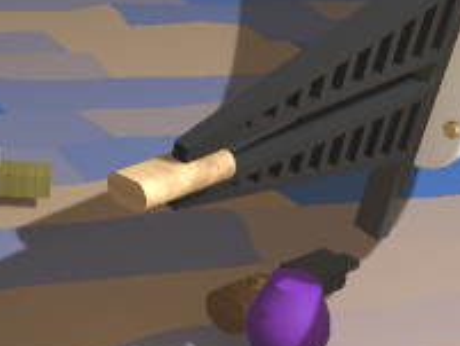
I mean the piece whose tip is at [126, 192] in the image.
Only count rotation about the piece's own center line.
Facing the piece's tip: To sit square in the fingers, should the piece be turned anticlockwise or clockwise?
Clockwise

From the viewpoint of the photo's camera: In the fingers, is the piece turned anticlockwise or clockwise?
Anticlockwise

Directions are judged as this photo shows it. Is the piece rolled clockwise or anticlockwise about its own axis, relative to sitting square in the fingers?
Anticlockwise

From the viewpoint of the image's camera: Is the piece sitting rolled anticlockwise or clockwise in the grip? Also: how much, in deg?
16° anticlockwise
